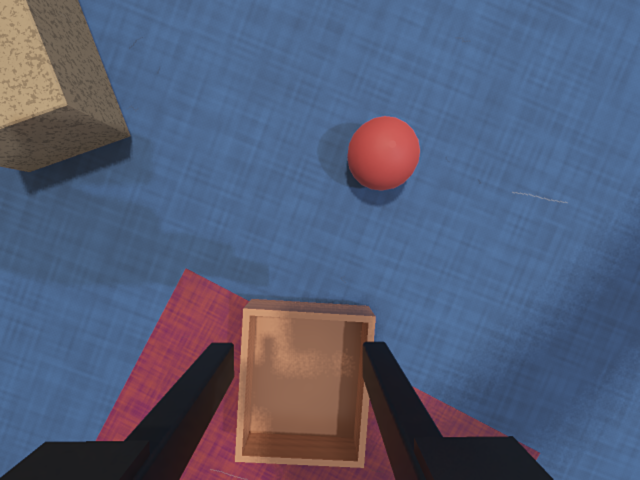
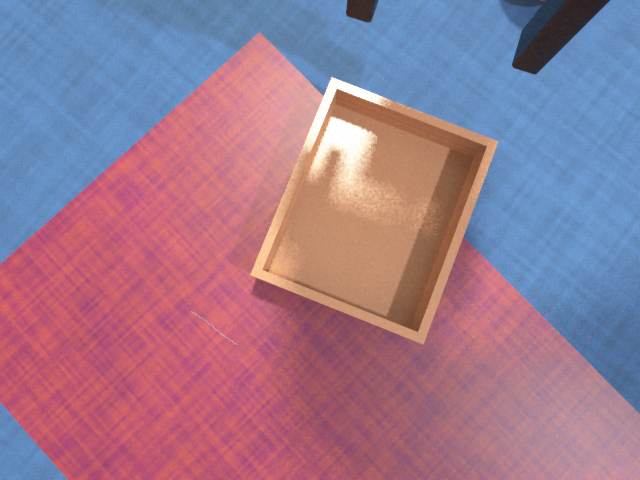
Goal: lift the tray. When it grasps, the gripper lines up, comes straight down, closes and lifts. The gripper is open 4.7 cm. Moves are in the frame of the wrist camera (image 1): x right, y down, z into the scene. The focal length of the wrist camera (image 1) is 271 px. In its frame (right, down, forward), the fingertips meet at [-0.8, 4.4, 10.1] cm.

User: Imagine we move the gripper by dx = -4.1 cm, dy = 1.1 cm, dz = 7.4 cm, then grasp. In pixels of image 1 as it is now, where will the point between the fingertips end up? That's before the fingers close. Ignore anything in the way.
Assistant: [244, 325]

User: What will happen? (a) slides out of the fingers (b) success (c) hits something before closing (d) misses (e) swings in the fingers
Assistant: b
